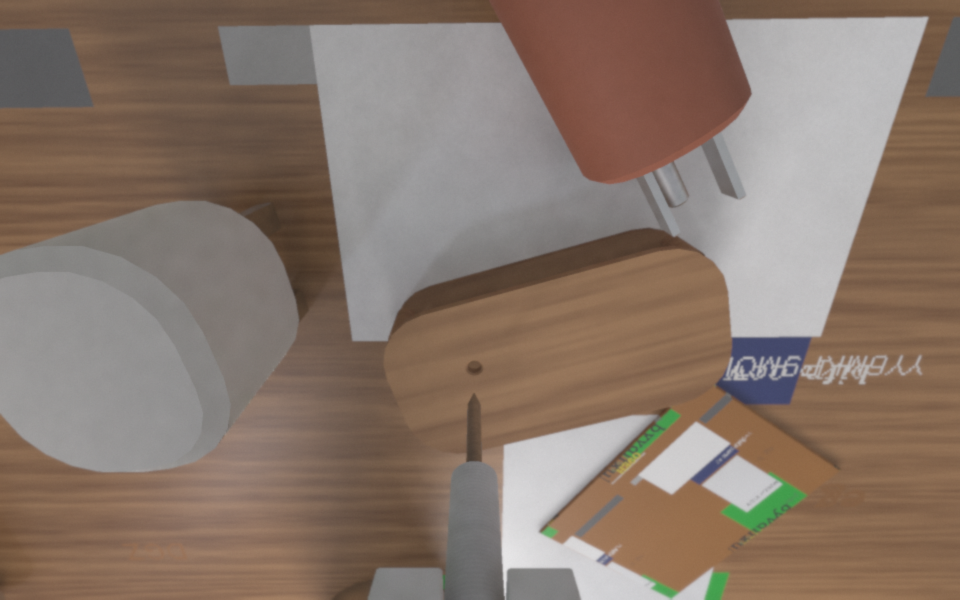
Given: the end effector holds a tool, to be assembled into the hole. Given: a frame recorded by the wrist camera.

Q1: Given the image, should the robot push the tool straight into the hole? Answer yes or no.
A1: No. Move the tool 0.5 mm to the near side. Then slide it straight in.
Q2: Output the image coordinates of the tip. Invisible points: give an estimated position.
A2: [474, 393]
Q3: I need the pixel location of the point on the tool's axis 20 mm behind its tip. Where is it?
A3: [474, 461]
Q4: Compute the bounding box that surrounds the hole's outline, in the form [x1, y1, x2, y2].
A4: [467, 361, 481, 373]
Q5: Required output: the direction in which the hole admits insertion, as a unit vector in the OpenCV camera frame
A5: [0.00, -0.41, 0.91]
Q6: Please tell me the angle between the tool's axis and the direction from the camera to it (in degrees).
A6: 36
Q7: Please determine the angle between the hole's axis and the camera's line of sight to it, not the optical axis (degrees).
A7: 32
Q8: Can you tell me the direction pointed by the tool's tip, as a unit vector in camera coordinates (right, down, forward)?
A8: [0.00, -0.42, 0.91]
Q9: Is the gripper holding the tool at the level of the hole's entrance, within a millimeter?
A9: no
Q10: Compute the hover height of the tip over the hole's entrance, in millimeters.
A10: 9.6
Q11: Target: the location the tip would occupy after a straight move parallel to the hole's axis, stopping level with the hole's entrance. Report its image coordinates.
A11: [474, 369]
